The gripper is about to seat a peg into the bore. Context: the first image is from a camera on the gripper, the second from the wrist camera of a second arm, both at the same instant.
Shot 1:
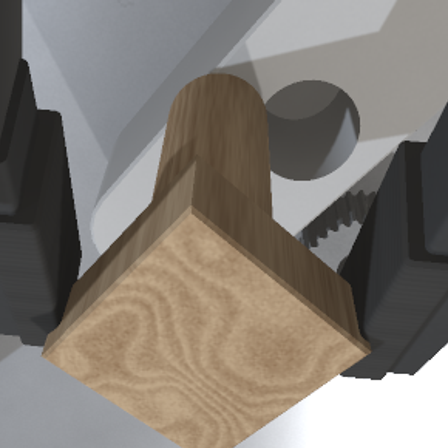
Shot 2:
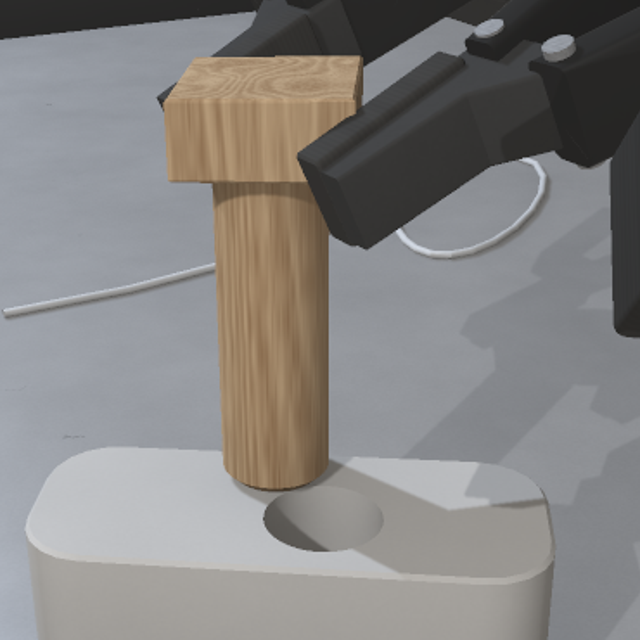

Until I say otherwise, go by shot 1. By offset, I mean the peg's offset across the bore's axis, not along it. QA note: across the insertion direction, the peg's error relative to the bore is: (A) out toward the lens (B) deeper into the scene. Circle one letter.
A

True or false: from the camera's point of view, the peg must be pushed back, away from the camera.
True

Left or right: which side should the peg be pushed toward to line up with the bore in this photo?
right

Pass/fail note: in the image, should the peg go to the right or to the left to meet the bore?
To the right
